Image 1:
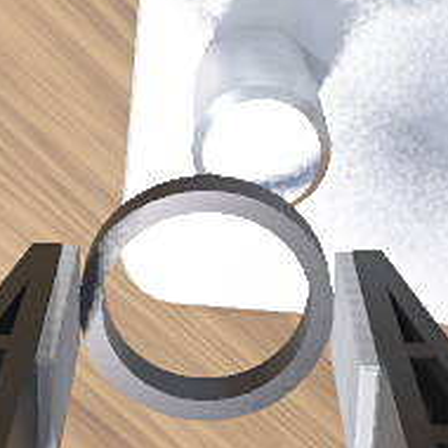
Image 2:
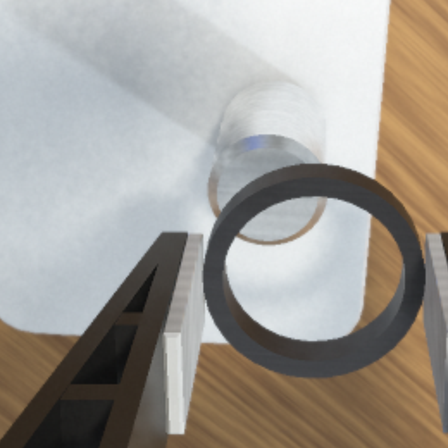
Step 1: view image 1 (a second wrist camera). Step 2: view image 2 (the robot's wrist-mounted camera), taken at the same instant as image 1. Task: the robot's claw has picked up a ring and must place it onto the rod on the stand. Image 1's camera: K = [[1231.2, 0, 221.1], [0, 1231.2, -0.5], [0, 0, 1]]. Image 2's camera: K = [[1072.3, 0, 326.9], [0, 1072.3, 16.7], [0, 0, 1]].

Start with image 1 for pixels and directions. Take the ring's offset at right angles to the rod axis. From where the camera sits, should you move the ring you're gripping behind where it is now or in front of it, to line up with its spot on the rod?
In front
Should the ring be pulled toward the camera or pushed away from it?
pulled
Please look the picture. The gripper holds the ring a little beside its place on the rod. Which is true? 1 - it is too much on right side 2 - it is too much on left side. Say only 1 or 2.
2
